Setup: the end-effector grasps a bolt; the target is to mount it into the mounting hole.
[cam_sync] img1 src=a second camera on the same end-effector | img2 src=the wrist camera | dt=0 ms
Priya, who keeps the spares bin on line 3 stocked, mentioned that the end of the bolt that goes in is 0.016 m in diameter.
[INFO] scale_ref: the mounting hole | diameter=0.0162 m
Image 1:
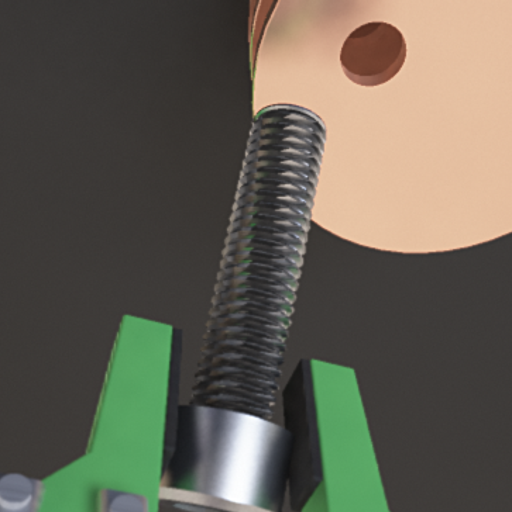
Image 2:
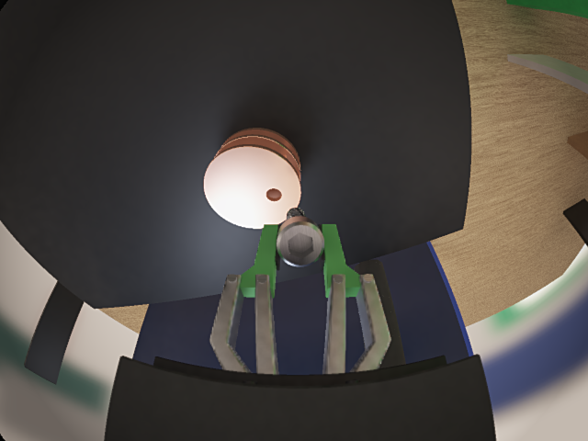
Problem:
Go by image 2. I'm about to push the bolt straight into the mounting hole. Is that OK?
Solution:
No. Swing the bolt's tail end 31° to the far side, pivoting on its leading end. Shift the bolt 21.3 mm left and 8.0 mm to the far side. Then guide it straight in.
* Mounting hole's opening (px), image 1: x=373, y=54
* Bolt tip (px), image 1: x=290, y=125
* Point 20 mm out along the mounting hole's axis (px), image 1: x=385, y=91
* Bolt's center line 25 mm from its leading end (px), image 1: x=268, y=232
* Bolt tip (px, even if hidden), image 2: x=295, y=216
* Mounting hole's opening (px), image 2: x=273, y=195
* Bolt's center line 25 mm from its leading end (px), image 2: x=296, y=222
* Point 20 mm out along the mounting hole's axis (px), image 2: x=272, y=207
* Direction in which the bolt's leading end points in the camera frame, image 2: [-0.05, -0.21, 0.98]
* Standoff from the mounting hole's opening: 38.6 mm
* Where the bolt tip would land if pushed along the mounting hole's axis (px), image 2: x=295, y=190
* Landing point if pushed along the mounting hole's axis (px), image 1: x=280, y=49
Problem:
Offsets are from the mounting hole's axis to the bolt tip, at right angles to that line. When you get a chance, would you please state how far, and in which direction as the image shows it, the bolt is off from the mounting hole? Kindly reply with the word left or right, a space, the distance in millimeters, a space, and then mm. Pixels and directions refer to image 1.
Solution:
left 21.2 mm
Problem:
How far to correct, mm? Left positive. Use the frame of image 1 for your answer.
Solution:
-21.2 mm
